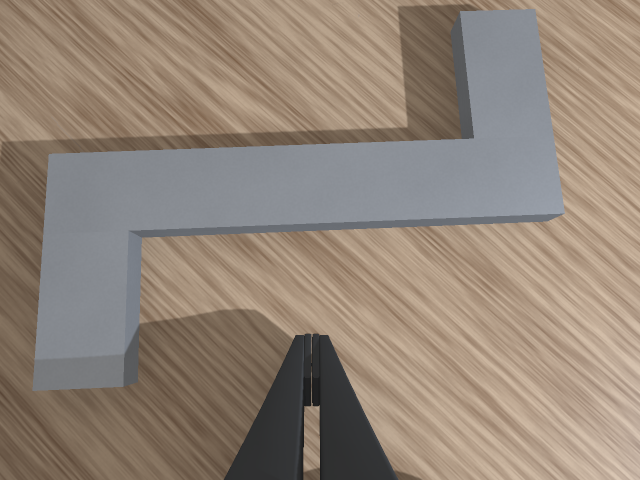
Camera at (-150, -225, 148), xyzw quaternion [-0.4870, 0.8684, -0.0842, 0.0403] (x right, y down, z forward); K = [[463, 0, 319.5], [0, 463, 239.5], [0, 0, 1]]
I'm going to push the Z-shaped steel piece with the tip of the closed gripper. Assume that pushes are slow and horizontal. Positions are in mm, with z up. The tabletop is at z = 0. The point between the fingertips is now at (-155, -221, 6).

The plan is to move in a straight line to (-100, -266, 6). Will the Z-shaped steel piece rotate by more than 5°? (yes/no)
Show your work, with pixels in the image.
The push goes from (312, 348) to (342, 128).
In the image, it goes mostly up.
The center of mass is at (305, 188).
The push's line passes right of the center of mass.
Pushing up, right of the center of mass, turns it counterclockwise.
Answer: yes
